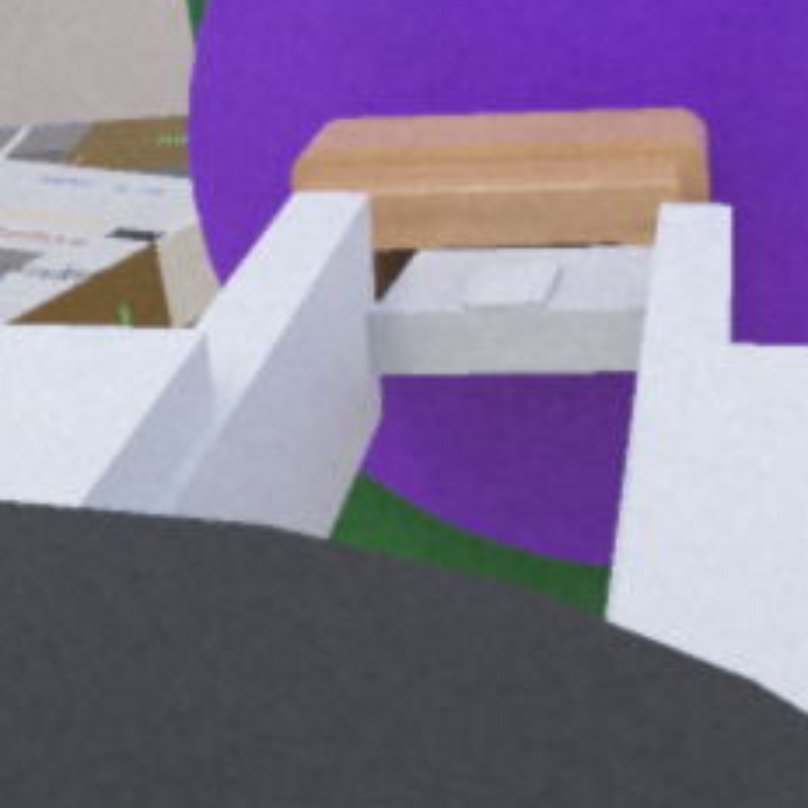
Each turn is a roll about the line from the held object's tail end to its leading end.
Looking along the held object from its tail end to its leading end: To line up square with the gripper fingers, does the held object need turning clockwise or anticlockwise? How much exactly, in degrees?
Clockwise, 5 degrees
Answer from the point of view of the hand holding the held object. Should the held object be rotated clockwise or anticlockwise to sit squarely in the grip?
Clockwise
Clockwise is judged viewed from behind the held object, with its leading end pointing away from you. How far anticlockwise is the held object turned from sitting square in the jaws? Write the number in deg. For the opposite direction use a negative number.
5
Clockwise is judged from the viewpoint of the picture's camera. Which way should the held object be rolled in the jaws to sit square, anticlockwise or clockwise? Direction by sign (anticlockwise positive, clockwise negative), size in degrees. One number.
-5
